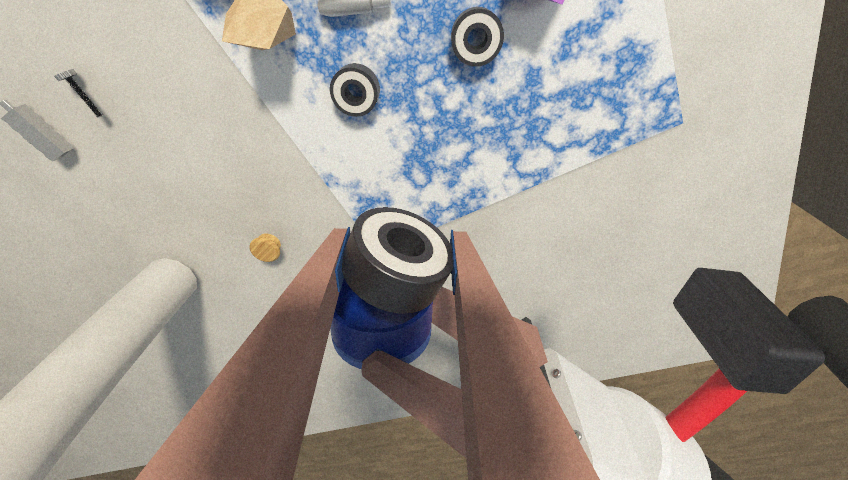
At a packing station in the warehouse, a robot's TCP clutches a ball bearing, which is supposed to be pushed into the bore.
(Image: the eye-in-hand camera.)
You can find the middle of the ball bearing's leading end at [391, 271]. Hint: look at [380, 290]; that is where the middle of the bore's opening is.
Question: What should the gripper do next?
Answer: Tilt the ball bearing's rear end 20° left and 6° to the far side, pivoting on its leading end. Move the ball bearing 4.6 mm left and 3.4 mm to the far side. Then guide it straight in.

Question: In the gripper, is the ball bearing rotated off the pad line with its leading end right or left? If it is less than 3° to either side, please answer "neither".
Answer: left

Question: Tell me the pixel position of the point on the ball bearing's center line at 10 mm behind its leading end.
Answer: [400, 253]

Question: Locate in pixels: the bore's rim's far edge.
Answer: [379, 260]

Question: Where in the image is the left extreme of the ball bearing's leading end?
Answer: [341, 261]

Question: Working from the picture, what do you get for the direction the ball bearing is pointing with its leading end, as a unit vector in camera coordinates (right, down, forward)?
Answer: [-0.38, 0.72, 0.57]

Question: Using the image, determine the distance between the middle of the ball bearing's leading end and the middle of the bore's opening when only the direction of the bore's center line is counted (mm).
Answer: 12.5

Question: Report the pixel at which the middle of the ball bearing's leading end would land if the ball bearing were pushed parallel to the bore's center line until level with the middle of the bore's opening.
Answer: [392, 296]
